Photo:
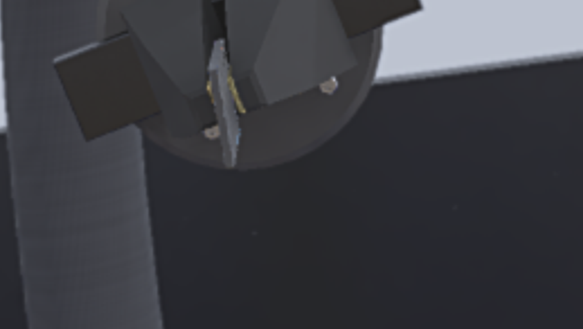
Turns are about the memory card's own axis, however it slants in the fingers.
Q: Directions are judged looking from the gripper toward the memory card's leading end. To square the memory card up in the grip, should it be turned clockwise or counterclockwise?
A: Clockwise
